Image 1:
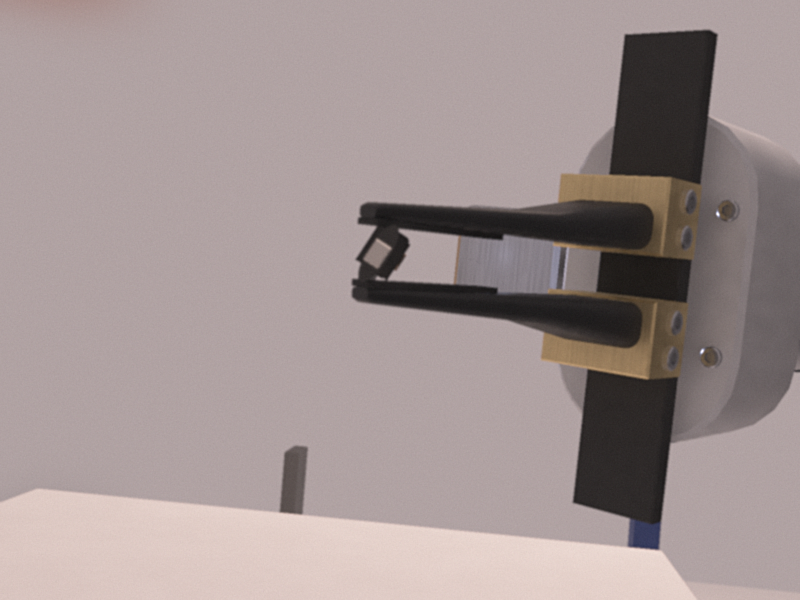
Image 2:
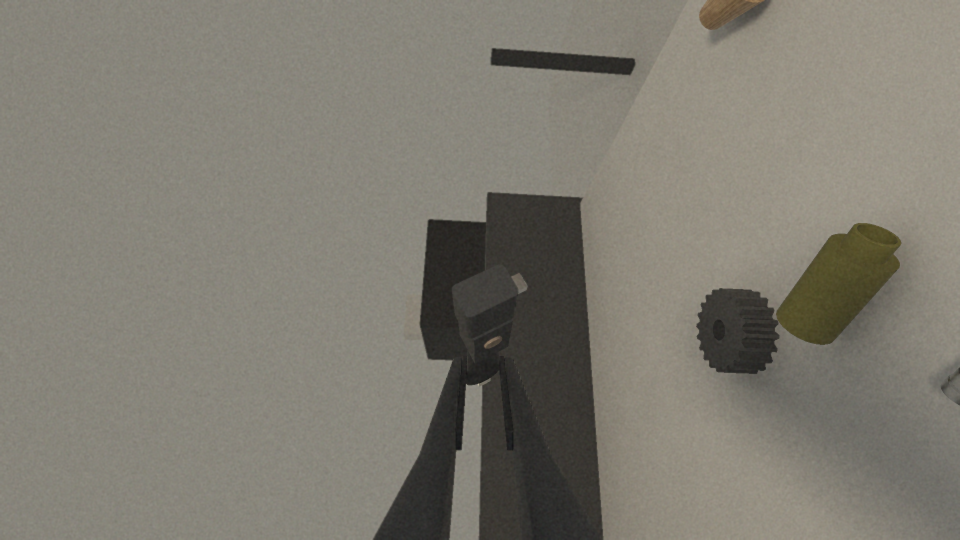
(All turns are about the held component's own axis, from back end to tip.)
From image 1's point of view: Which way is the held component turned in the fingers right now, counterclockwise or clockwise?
Clockwise

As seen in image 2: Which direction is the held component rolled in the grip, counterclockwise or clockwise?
Counterclockwise
